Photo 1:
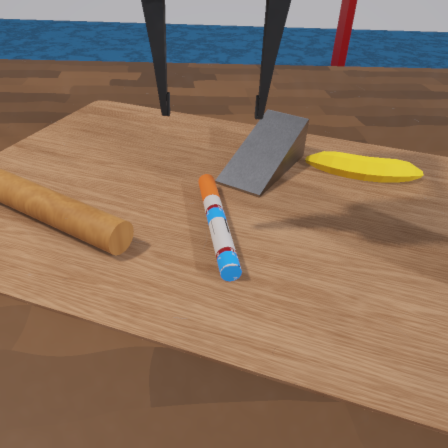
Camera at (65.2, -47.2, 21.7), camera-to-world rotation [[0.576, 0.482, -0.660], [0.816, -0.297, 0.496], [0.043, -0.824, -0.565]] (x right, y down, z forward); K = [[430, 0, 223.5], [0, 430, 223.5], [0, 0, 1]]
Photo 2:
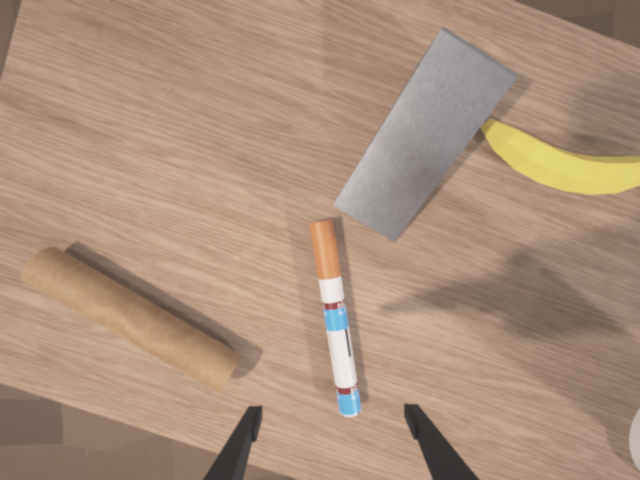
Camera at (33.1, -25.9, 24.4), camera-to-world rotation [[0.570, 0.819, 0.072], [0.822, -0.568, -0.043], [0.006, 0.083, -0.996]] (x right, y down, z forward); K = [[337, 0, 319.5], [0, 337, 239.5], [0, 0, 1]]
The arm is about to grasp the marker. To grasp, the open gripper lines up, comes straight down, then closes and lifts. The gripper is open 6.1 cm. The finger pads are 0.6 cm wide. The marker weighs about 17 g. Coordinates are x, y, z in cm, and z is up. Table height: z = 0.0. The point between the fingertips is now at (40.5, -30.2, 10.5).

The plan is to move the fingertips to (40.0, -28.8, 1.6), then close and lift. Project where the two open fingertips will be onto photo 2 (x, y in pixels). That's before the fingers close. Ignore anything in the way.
(295, 318) and (383, 317)

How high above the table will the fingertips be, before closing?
1.6 cm

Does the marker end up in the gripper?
No.
